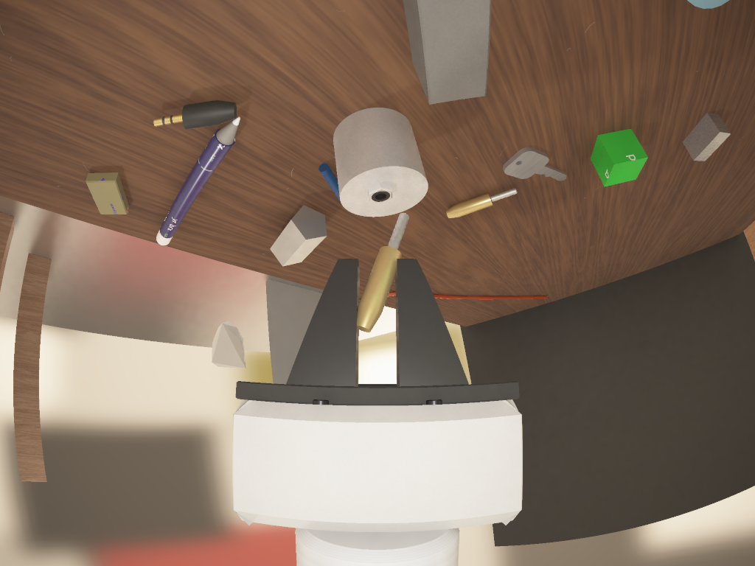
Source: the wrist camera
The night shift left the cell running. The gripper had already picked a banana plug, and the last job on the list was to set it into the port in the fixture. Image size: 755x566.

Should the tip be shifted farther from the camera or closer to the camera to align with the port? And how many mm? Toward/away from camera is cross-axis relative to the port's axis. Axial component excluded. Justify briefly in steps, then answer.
Tip at (404, 215), port at (380, 196)
Gap along the axis ≈ 8.9 mm
Pushed straight in, it lands at (400, 196)
Its miss has a component of 3.8 px farther from the camera
Scale that way ≈ 1.33 px/mm
Offset = 3.8 / 1.33 = 2.9 mm
Final answer: Closer, 2.9 mm

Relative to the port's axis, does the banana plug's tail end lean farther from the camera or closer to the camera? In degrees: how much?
Closer, 10 degrees
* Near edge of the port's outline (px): (380, 193)
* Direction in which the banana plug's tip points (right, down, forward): [0.32, -0.86, 0.39]
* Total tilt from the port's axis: 28 degrees
